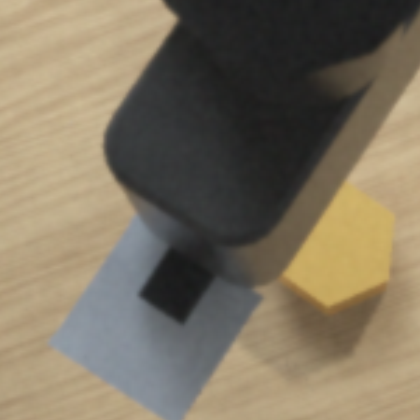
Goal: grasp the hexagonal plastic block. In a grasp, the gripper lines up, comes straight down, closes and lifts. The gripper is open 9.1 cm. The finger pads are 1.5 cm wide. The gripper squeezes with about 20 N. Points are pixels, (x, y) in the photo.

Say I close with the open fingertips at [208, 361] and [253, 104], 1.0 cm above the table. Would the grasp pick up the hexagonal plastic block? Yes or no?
No
